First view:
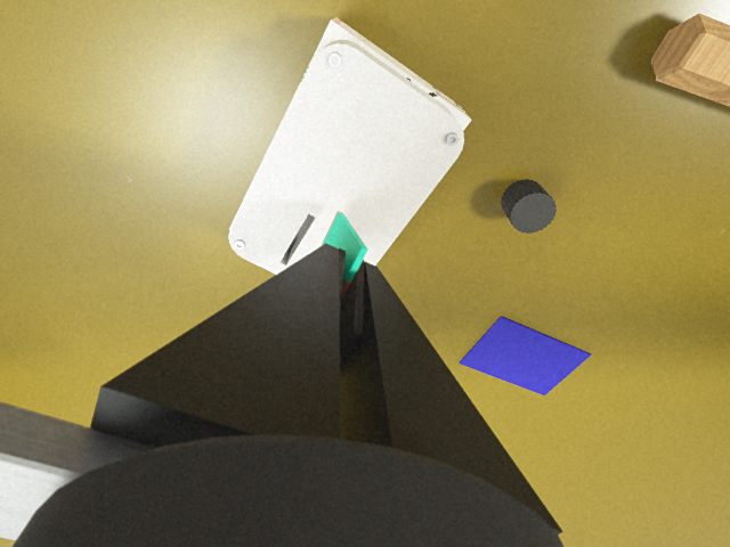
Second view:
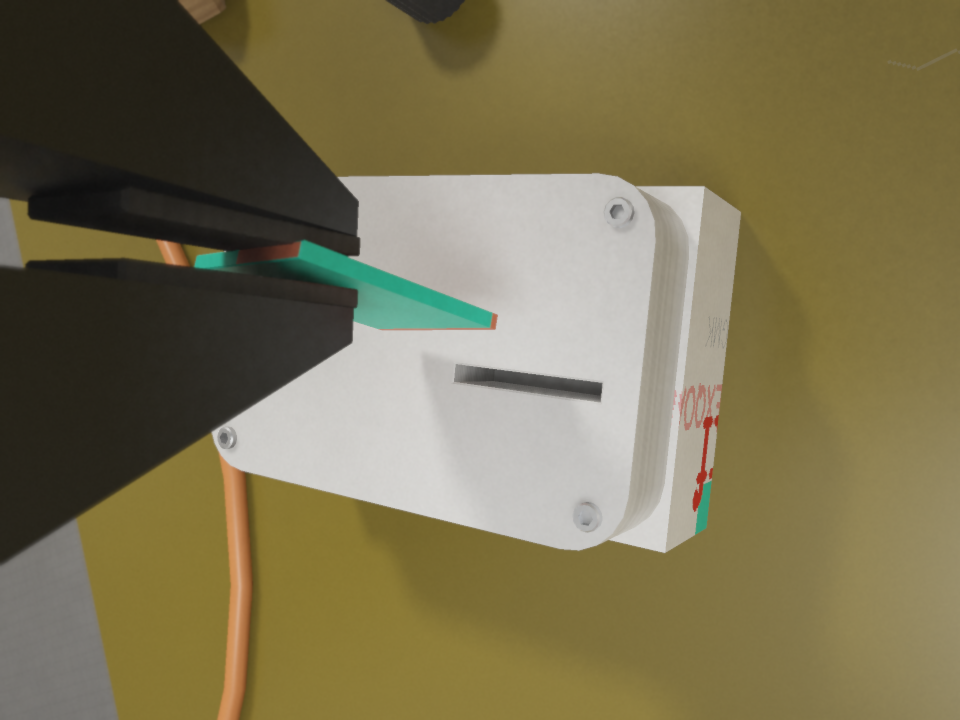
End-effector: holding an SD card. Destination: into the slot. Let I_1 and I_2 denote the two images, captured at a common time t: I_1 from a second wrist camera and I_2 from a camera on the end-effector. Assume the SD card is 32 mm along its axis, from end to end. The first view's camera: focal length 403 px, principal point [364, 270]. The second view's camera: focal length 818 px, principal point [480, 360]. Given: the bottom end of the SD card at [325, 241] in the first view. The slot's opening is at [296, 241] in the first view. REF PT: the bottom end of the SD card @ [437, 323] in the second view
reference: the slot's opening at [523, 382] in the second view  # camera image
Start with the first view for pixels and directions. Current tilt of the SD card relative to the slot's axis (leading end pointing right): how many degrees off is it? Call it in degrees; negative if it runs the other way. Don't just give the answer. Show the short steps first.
Leading end at [325, 241]
30 mm back along its center line: [344, 281]
If it were straight, that would be at [315, 293]
The difference has a component of 24.8 px right
At about 3.49 px/mm, that's 24.8 / 3.49 = 7.1 mm
Its rear end leans asin(7.1 / 30) = 14° that way, so its leading end points left
=> -14
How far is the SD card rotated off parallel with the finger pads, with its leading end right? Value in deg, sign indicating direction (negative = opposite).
-11
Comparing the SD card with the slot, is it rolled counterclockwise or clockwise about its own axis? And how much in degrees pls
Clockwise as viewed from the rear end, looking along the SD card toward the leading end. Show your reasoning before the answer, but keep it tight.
Across its leading end, its midline runs from [311, 270] to [340, 211]
Matched to the slot, that would run from [309, 270] to [341, 212]
So it's rolled about 3° counterclockwise
=> 3° counterclockwise
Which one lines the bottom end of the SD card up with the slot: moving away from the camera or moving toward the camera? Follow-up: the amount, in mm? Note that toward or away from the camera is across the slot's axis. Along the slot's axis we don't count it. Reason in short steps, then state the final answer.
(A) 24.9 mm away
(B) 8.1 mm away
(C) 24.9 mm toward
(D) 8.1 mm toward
The first view: leading end at [325, 241], slot at [296, 241]
The second view: leading end at [437, 323], slot at [523, 382]
Let g be the gap along the axis, d the offset away from the first view's camera, and s the offset to the right in the first view
s ≈ 9.9 mm
In the first view it looks -2.8 mm out along the axis: 0.52 g + 0.85 d - 0.05 s = -2.8
In the second view it looks 12.3 mm out along the axis: 0.47 g - 0.88 d + 0.11 s = 12.3
Solving: g = 8.8 mm, d = -8.1 mm
=> B
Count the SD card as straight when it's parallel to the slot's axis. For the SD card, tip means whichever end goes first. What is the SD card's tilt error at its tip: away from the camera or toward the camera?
The tip is off by 11° away from the camera.
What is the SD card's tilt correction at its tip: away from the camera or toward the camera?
The tip needs 11° toward the camera.
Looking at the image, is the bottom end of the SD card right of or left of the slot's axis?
right
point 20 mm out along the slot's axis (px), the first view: [287, 271]
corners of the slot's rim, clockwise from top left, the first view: [308, 214], [315, 217], [286, 266], [279, 262]
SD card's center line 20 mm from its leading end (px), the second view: [325, 285]
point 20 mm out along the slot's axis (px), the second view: [450, 384]
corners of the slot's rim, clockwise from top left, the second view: [454, 363], [602, 382], [600, 402], [452, 381]
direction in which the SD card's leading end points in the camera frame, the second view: [0.68, 0.21, 0.70]
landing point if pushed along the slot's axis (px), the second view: [468, 326]
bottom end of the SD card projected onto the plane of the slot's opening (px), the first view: [327, 229]
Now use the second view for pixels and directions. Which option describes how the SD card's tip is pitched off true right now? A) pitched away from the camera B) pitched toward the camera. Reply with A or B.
B
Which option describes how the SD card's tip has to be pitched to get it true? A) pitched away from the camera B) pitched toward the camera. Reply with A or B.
A
